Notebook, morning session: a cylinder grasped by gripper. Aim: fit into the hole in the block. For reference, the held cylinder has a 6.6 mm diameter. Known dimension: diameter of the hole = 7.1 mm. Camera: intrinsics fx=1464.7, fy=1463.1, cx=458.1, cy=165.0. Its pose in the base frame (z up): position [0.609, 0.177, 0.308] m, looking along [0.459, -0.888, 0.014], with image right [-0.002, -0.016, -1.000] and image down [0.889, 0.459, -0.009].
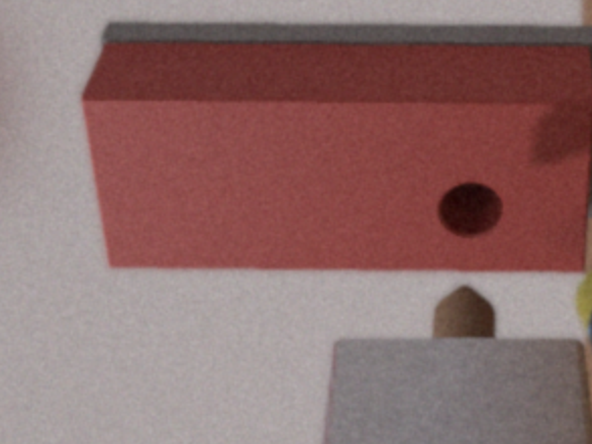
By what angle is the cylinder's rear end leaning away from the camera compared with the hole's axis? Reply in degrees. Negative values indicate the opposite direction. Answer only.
0
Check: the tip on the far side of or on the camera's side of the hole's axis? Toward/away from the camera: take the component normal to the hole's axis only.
Far side
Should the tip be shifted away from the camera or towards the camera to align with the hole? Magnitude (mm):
Towards, 2.6 mm
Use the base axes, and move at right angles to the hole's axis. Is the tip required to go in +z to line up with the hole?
No
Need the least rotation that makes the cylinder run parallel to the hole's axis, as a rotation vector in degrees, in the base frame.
[0, 0, 0]
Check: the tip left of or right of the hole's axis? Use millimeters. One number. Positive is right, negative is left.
-0.6
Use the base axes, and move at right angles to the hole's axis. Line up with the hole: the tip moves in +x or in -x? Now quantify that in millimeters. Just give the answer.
-x, 2.6 mm
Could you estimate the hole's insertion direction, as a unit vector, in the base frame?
[-0.11, -0.99, 0.00]
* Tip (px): [465, 292]
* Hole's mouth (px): [471, 210]
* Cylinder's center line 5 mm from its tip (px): [464, 322]
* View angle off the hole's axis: 35 degrees
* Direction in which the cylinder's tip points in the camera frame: [0.02, -0.55, 0.83]
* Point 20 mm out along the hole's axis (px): [470, 324]
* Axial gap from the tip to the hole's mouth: 11.5 mm
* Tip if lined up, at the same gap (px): [470, 273]
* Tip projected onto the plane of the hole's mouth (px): [466, 229]
